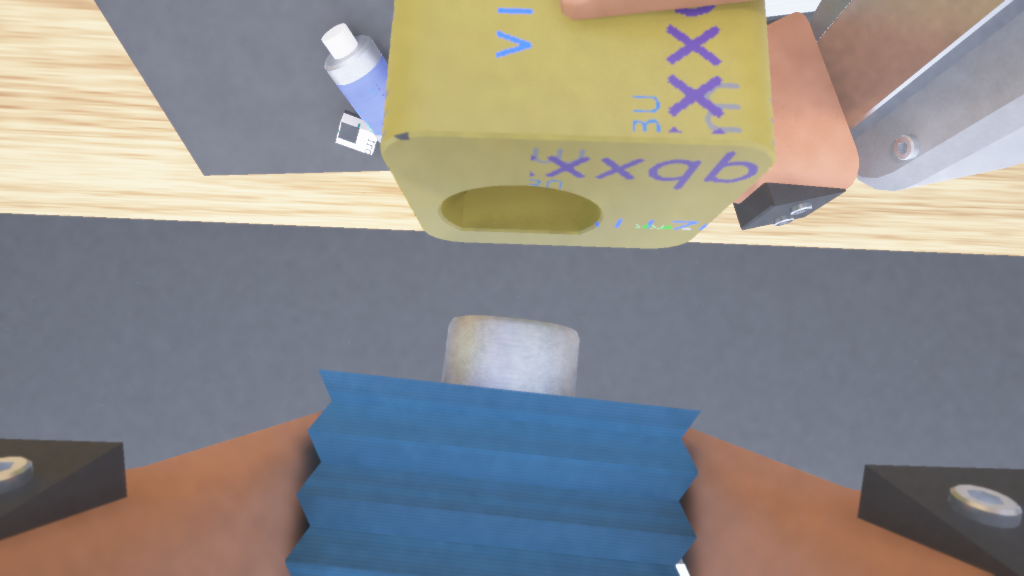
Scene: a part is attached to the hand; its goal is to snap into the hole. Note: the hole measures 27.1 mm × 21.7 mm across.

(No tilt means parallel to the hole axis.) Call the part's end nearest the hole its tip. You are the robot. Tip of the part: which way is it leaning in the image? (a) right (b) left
a

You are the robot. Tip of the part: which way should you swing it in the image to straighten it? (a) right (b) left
b

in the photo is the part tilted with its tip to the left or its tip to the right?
right

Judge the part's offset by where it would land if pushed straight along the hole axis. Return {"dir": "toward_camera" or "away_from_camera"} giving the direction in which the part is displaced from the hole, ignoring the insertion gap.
{"dir": "away_from_camera"}

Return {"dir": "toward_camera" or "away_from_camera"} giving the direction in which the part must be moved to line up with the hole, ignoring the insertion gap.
{"dir": "toward_camera"}

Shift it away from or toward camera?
Toward
